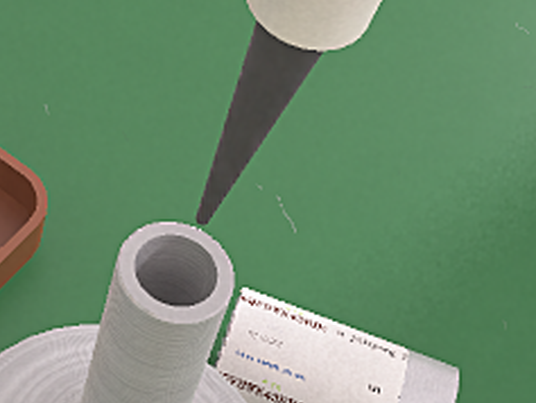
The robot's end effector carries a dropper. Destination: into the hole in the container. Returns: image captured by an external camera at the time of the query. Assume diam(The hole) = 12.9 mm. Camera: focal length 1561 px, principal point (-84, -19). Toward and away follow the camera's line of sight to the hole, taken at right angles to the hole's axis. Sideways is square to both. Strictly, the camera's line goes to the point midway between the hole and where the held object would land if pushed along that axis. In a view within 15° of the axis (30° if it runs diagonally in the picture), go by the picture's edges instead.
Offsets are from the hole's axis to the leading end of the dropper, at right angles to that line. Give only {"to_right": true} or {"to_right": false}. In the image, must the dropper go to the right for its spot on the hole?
{"to_right": false}
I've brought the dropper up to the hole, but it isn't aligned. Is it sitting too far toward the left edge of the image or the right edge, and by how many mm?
The right edge, 1 mm
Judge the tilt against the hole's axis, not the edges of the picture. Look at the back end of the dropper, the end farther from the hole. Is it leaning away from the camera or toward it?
Toward it
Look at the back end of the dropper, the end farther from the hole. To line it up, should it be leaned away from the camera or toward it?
Away
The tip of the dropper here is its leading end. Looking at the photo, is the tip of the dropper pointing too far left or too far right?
It's pointing too far left.
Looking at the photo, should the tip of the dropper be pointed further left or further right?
It should be pointed further right.
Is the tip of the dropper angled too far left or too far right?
Too far left
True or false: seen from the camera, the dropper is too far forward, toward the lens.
False
